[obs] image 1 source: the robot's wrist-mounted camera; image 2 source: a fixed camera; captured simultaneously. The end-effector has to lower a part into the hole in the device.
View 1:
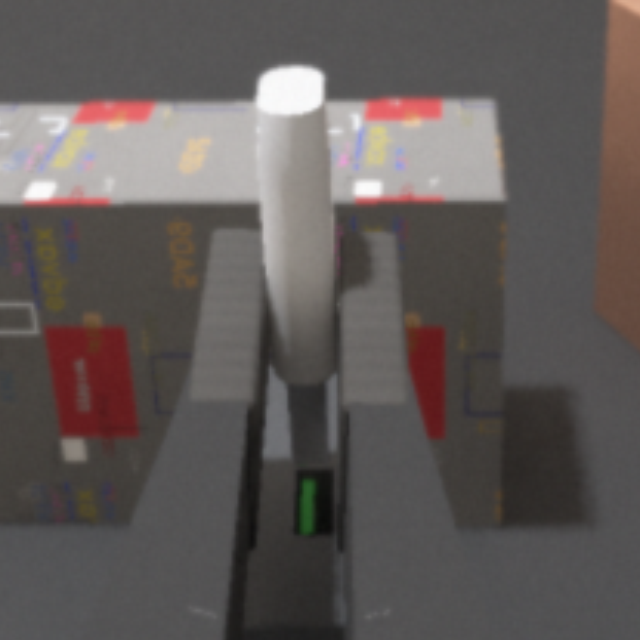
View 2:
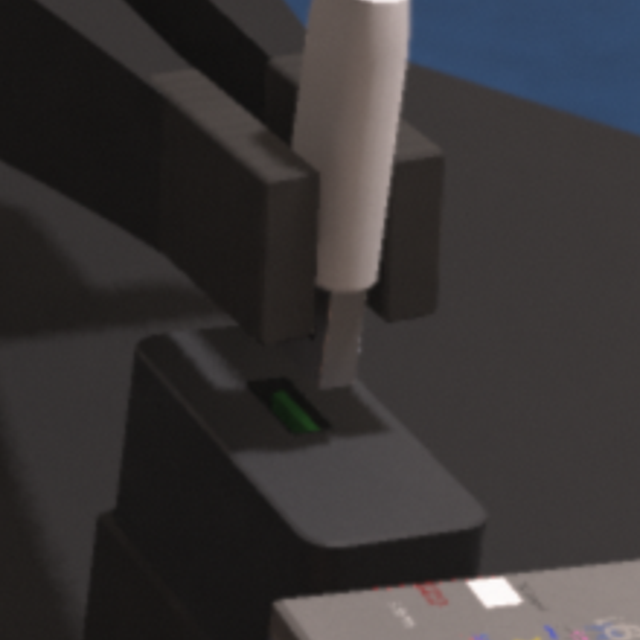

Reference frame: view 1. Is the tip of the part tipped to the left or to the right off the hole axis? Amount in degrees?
0°
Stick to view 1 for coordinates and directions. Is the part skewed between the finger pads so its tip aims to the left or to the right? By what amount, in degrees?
4° right
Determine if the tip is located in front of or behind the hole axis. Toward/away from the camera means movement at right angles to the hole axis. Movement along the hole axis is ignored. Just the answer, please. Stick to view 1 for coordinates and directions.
Behind
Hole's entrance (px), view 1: (314, 500)
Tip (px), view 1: (311, 434)
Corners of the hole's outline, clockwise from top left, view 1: (295, 469), (334, 467), (334, 534), (292, 536)
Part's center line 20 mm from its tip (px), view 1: (303, 295)
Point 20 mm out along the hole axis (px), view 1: (306, 364)
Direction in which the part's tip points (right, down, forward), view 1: [0.03, 0.90, 0.43]
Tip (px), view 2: (313, 365)
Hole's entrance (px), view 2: (290, 405)
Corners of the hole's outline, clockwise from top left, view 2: (246, 383), (286, 378), (334, 428), (293, 433)
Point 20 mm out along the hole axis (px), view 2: (311, 242)
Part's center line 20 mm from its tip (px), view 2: (335, 199)
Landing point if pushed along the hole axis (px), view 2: (305, 421)
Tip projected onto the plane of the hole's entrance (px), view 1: (314, 479)
